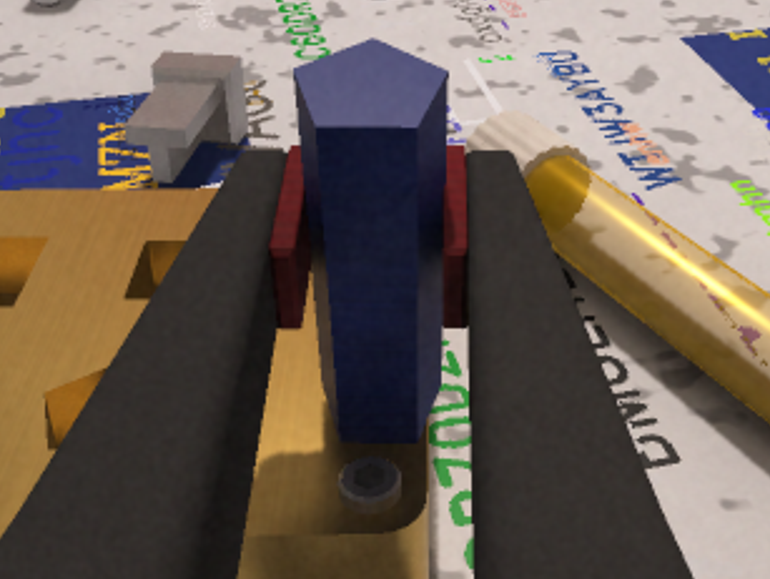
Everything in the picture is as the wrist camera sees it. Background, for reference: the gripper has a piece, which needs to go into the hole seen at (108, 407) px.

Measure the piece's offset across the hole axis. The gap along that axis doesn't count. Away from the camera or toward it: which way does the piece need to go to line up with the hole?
away
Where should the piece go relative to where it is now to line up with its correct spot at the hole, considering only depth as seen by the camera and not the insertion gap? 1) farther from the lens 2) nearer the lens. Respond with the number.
1
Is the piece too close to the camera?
Yes.
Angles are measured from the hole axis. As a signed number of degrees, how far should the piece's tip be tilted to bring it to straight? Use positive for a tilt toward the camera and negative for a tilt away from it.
+11°
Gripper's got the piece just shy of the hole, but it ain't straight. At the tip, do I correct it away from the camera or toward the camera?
Toward
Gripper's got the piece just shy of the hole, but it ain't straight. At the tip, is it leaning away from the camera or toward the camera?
Away
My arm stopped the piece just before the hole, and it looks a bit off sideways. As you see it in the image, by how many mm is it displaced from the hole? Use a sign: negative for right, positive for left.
-27.9 mm
